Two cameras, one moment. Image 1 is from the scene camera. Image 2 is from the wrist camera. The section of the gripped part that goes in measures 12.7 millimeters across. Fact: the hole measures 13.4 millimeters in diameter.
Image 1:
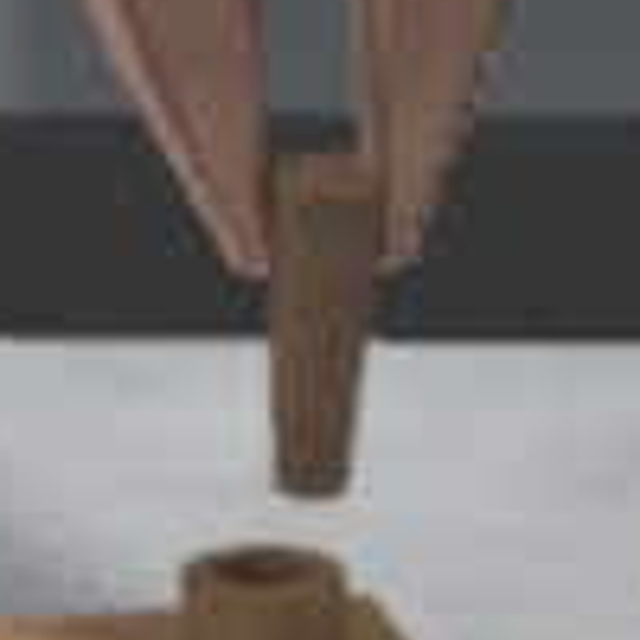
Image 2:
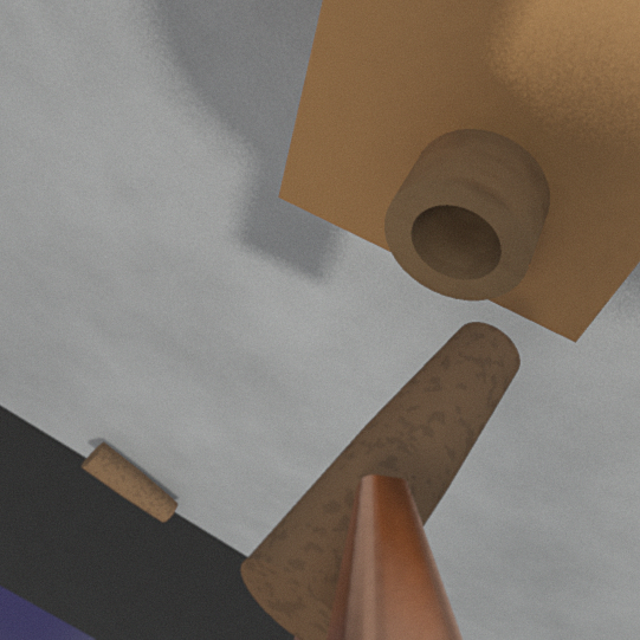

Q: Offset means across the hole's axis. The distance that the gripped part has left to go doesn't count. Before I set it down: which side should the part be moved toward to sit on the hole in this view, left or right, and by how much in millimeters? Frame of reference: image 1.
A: Left, 6.1 millimeters

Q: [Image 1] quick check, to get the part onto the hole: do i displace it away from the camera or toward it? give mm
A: toward the camera, 12.5 mm

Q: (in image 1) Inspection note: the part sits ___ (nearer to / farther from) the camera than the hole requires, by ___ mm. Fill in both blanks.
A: Farther from, 12.5 mm

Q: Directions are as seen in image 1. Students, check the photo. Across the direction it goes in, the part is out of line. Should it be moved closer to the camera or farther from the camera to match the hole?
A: Closer

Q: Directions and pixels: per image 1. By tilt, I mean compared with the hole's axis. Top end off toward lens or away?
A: toward

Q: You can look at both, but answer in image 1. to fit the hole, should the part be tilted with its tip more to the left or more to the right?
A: right

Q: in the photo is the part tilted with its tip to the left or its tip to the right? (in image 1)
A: left
